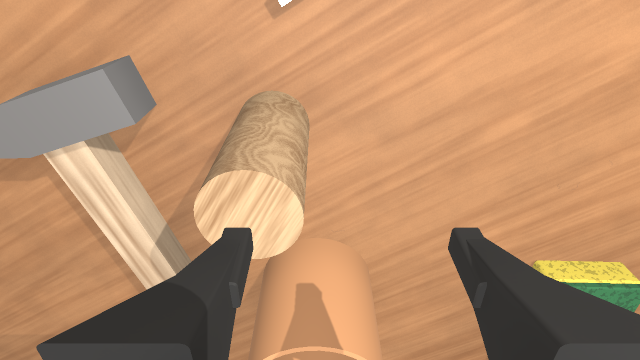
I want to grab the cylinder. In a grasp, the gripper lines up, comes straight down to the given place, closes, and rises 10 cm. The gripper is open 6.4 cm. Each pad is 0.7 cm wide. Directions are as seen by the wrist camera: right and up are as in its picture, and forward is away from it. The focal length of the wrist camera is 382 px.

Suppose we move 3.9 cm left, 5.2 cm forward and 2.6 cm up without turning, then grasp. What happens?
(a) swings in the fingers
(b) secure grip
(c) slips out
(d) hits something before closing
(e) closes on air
b

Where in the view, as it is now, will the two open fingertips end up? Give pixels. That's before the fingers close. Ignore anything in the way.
(188, 165) and (326, 164)

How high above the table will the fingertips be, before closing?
7.0 cm
